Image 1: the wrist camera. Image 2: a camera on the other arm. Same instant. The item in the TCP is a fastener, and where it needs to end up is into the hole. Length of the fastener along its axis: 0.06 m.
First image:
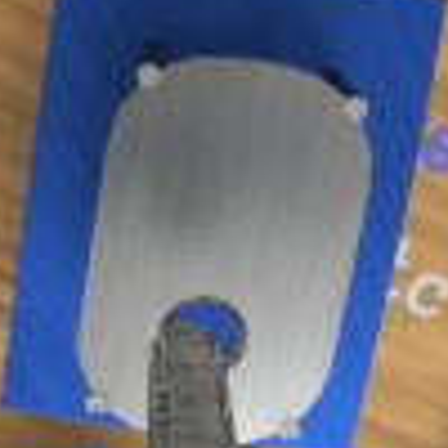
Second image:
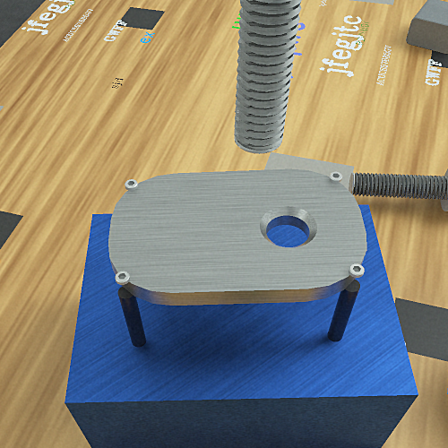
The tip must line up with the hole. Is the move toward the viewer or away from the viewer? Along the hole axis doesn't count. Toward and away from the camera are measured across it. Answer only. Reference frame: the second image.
Away
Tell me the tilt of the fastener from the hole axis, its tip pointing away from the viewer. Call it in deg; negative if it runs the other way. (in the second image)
-1
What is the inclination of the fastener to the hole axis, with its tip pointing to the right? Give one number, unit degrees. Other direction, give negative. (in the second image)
-1
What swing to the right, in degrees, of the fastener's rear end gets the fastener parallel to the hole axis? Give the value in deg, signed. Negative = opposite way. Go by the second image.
-1
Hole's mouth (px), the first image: [203, 337]
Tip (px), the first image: [187, 353]
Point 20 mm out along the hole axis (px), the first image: [205, 381]
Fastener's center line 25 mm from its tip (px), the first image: [190, 430]
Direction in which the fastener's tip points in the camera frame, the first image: [-0.01, -0.15, 0.99]
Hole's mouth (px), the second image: [288, 226]
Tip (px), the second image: [258, 139]
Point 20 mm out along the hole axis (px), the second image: [295, 174]
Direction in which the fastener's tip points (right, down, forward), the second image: [0.02, 0.57, 0.82]
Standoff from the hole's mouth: 35.7 mm
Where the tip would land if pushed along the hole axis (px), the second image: [251, 240]
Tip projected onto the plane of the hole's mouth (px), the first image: [185, 279]
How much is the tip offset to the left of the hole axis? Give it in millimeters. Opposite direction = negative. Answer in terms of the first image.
2.9
